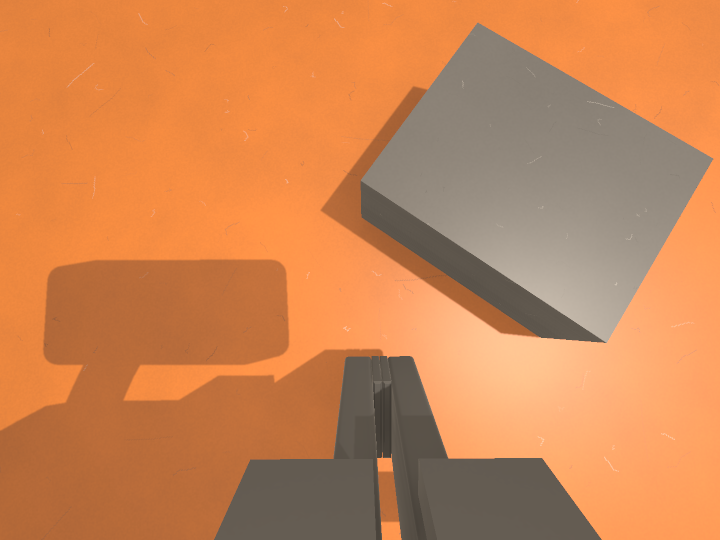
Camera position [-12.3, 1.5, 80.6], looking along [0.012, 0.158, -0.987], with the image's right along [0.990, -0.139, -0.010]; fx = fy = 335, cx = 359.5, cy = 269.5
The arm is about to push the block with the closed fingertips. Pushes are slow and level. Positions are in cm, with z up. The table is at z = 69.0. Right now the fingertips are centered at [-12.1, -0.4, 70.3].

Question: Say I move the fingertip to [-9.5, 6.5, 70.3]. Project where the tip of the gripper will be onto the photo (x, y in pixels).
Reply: [427, 159]

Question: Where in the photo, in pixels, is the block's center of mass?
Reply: [511, 192]

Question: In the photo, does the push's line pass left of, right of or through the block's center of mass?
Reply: Left of it

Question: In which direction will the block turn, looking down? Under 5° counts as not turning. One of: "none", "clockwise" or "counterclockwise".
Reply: clockwise

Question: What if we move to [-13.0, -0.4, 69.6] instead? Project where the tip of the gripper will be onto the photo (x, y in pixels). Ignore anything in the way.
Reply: [348, 389]

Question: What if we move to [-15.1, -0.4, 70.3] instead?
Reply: [275, 403]

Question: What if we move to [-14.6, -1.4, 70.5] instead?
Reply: [297, 439]

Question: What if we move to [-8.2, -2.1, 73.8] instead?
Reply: [612, 491]

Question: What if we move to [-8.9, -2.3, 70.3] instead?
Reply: [498, 441]
